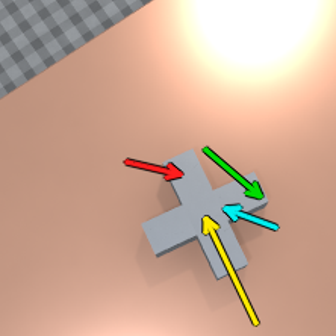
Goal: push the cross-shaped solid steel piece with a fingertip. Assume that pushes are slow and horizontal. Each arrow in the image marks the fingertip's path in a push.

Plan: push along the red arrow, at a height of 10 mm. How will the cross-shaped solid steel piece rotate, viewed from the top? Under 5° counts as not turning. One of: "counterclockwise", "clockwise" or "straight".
clockwise

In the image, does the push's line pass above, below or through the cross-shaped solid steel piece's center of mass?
Above it

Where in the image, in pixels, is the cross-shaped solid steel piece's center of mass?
(204, 215)

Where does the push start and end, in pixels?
From (126, 161) to (179, 174)
